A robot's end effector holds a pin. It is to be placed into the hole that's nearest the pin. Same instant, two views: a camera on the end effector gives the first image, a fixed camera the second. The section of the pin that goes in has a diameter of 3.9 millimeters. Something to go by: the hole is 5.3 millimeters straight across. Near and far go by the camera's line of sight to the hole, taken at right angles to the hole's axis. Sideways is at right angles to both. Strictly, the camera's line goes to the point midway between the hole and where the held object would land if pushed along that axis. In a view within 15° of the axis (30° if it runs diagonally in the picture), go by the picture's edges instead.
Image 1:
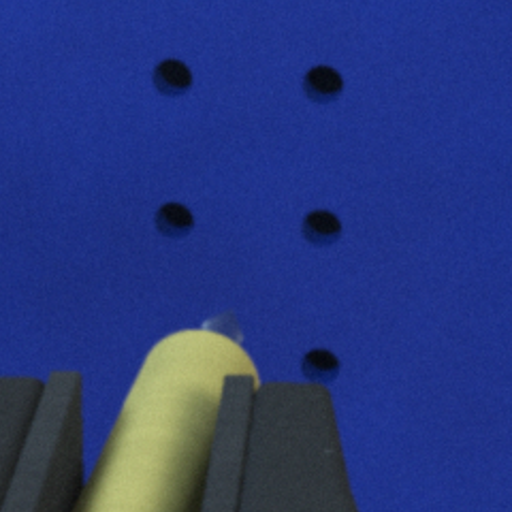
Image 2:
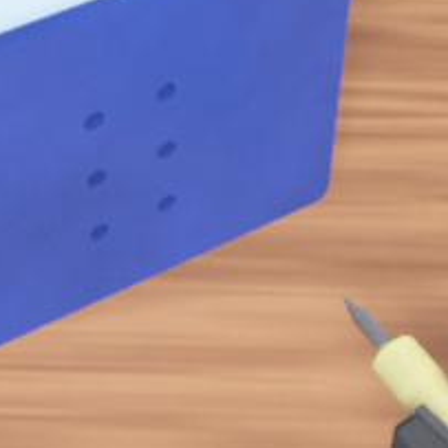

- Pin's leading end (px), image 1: (231, 311)
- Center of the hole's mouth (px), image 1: (322, 84)
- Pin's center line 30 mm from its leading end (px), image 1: (170, 456)
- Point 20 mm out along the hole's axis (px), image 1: (302, 133)
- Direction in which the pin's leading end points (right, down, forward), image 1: [0.14, -0.27, 0.95]
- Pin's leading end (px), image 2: (344, 299)
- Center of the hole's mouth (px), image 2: (166, 92)
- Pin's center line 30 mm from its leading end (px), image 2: (434, 402)
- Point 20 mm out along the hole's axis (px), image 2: (211, 143)
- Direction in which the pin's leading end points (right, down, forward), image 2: [-0.52, -0.59, 0.62]
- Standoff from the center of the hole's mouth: 72.4 mm
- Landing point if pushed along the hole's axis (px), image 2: (166, 94)
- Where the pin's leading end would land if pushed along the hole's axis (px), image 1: (322, 89)
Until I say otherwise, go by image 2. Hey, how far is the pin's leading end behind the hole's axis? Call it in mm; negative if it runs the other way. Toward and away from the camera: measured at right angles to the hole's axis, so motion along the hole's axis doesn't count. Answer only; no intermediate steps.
0.6
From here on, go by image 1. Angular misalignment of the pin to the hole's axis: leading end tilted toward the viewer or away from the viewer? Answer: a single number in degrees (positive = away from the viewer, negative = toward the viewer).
0.0
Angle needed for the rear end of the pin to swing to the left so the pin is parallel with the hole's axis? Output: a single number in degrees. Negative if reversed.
0.0
